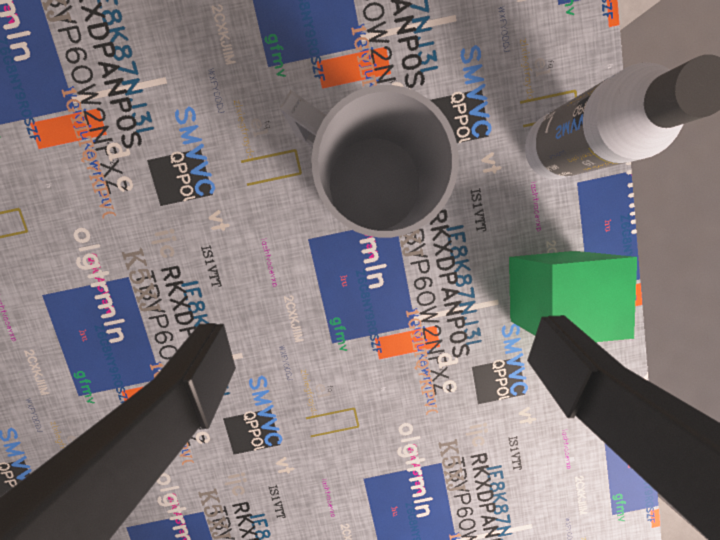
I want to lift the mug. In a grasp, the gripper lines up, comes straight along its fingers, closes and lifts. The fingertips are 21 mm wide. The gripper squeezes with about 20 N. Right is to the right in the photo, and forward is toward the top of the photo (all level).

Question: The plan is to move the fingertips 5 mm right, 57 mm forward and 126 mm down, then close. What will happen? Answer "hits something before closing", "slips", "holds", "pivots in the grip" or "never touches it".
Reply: holds

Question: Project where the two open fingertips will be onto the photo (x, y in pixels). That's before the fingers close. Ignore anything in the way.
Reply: (300, 208) and (446, 205)

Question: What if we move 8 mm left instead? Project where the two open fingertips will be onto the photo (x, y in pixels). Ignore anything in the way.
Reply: (208, 345) and (511, 338)

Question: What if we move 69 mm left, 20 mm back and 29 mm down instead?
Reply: (105, 366) and (345, 360)
